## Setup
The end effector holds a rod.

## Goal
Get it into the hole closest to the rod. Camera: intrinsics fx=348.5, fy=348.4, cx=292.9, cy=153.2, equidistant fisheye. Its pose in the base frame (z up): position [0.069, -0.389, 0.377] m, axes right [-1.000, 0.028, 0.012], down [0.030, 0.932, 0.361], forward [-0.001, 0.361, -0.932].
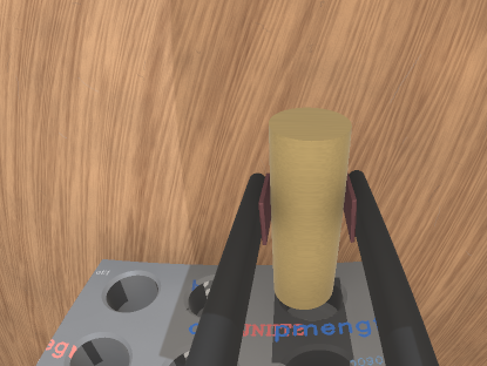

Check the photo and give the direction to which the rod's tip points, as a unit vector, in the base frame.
[0.04, 0.99, -0.13]

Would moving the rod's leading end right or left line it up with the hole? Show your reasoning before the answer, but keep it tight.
Tip at (303, 286), hole at (312, 295)
Gap along the axis ≈ 5.9 mm
Pushed straight in, it lands at (303, 294)
Its miss has a component of 9.1 px left
Scale that way ≈ 2.04 px/mm
Offset = 9.1 / 2.04 = 4.5 mm
=> Right

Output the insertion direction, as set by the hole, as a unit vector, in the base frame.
[0.00, 1.00, 0.00]

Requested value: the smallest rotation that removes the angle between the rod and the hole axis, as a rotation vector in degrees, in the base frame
[7, 0, 2]

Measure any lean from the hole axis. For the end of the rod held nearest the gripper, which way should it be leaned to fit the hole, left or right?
left

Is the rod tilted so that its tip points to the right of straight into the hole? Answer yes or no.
no

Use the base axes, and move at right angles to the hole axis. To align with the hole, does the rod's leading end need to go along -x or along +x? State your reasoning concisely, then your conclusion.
Move right ≈ 4.5 mm, along [-1.00, 0.00, 0.04]
Move farther from the camera ≈ -0.4 mm, along [-0.04, 0.00, -1.00]
x: 4.5 × -1.0 + -0.4 × -0.04 = -4.5 mm
=> -x

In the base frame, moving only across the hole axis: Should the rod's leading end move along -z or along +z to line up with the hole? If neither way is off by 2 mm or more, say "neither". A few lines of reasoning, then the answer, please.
Move right ≈ 4.5 mm, along [-1.00, 0.00, 0.04]
Move farther from the camera ≈ -0.4 mm, along [-0.04, 0.00, -1.00]
z: 4.5 × 0.04 + -0.4 × -1.0 = 0.6 mm
=> neither

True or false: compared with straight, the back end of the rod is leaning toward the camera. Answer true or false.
true

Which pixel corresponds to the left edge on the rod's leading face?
(273, 285)

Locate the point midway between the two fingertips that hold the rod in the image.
(307, 190)

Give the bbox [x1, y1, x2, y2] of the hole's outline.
[282, 275, 343, 317]

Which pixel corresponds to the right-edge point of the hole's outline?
(343, 294)

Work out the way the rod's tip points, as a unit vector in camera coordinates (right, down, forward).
[-0.01, 0.88, 0.48]

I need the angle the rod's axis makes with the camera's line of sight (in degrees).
40

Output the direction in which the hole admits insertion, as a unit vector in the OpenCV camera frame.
[0.03, 0.93, 0.36]

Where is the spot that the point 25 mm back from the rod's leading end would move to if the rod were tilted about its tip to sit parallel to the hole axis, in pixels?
(302, 245)
